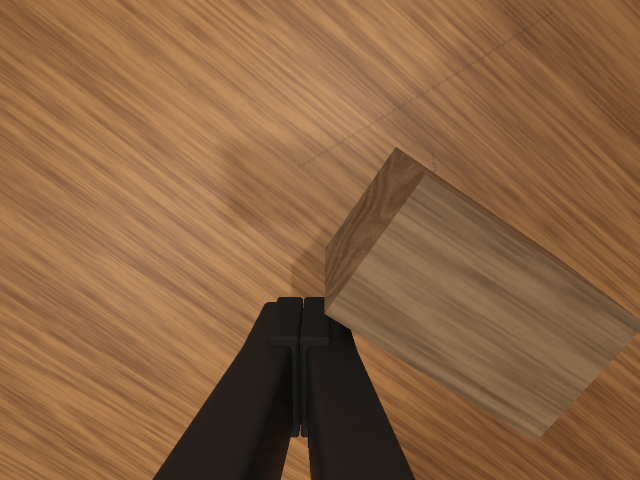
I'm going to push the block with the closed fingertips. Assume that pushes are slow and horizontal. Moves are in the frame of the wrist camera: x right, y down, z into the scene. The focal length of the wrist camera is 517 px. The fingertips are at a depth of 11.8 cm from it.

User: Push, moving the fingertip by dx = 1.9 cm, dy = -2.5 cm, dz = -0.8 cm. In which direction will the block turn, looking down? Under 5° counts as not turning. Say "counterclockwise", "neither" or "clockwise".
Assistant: clockwise

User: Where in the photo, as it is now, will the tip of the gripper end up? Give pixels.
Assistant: [391, 229]

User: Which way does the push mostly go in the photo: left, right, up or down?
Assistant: up

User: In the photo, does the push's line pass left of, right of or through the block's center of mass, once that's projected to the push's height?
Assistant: Left of it
